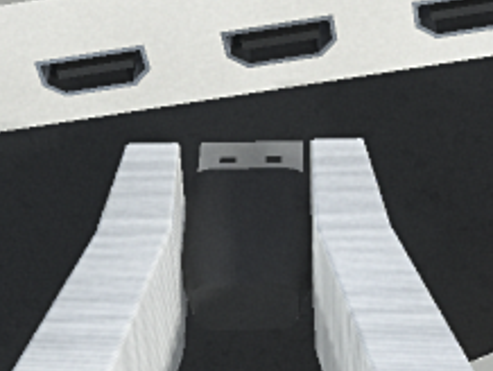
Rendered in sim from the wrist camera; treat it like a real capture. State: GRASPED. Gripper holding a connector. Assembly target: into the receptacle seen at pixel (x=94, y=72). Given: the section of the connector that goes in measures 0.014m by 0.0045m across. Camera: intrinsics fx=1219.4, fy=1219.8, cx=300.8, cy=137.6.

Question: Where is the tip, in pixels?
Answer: (252, 153)

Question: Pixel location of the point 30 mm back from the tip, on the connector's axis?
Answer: (245, 306)

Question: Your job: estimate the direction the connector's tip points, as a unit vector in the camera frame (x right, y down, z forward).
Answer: [0.00, -0.60, 0.80]

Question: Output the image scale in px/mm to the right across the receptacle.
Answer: 7.0

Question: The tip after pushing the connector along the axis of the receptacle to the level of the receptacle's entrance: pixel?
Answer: (253, 104)

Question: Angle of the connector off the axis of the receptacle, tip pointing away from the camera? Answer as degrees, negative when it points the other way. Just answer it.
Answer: -0.4

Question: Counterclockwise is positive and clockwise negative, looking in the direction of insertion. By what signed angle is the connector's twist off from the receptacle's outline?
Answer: -9.1°

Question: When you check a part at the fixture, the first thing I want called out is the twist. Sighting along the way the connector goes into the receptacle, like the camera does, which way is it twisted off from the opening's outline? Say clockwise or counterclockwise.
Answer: clockwise

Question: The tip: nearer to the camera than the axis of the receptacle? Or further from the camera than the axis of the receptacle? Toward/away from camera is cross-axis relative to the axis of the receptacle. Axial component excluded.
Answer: further

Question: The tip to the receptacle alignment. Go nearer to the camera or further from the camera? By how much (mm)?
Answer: nearer, 2 mm
